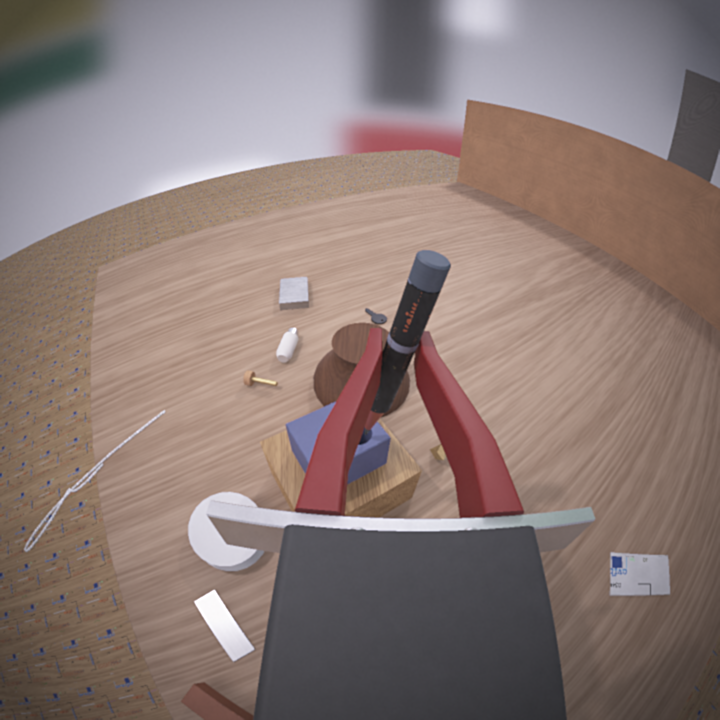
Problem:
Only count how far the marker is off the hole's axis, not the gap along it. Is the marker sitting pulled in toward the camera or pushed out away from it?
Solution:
Pulled in toward the camera, 3.5 mm.
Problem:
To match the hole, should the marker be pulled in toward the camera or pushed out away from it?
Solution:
Pushed out
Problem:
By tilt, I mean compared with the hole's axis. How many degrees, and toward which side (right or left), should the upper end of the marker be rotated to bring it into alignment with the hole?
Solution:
11° to the left
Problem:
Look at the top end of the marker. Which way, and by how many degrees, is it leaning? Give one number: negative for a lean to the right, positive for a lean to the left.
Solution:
-11°
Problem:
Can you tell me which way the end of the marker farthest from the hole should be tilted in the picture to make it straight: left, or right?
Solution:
Left
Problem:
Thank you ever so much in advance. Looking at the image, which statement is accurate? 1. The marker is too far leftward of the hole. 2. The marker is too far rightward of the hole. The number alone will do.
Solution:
2
